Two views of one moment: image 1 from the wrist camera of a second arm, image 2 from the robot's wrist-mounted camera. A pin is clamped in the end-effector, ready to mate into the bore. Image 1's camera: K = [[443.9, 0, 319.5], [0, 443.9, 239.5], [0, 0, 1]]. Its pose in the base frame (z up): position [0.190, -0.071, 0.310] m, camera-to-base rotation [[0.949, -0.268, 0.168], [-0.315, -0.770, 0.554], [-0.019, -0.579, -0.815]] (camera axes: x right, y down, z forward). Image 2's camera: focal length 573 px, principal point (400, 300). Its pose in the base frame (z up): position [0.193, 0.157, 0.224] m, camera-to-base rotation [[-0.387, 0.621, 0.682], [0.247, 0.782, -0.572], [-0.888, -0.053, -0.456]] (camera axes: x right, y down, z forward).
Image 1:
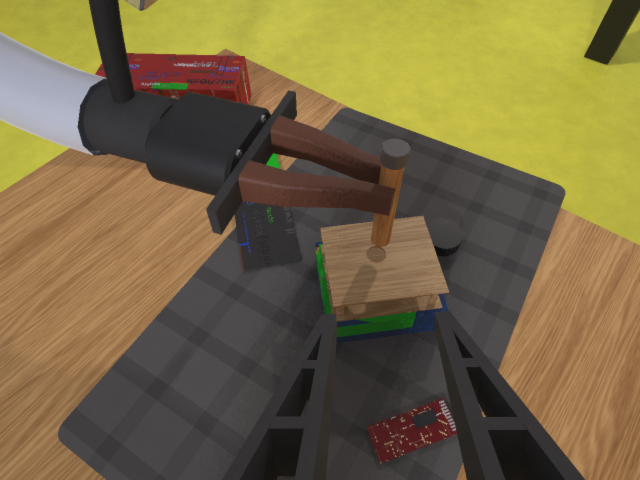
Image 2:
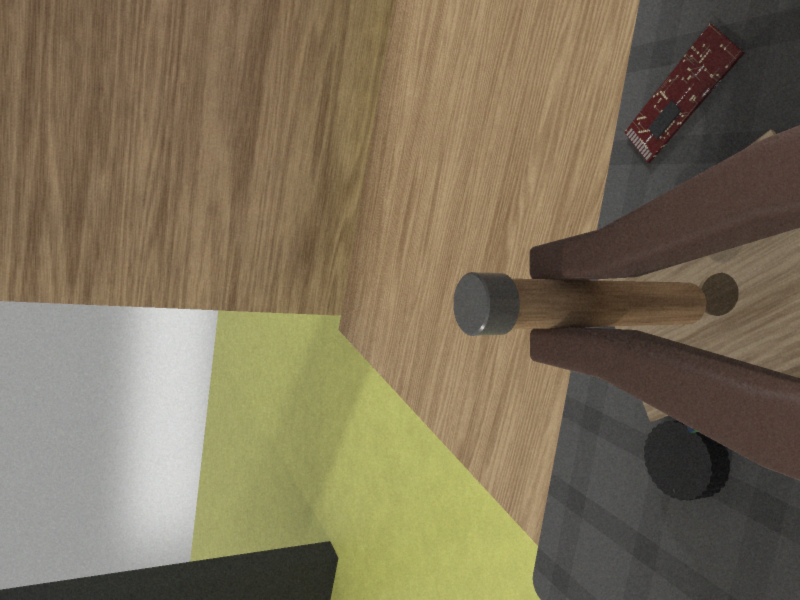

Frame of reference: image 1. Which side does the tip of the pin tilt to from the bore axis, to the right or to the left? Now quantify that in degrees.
Left, 0.4°
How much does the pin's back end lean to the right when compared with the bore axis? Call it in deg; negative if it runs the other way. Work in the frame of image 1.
+0.4
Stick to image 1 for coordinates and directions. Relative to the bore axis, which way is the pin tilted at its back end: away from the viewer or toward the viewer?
Away
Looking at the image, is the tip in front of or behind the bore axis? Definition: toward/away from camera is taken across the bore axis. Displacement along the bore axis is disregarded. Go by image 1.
Behind
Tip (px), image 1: (380, 239)
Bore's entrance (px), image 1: (376, 254)
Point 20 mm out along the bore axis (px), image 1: (378, 237)
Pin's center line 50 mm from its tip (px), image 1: (389, 185)
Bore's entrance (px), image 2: (717, 294)
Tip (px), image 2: (686, 303)
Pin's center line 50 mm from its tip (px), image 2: (559, 303)
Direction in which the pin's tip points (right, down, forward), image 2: [0.89, 0.00, 0.46]
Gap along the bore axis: 1.32 cm
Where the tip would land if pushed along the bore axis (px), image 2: (714, 305)
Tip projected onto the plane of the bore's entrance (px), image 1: (378, 250)
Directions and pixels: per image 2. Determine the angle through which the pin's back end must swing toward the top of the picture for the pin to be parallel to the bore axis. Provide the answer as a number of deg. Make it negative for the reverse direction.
+3.0
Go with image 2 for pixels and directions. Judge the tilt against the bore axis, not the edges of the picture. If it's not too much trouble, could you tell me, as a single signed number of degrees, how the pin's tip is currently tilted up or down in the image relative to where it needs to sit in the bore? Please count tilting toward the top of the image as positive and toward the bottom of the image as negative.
+3.0°
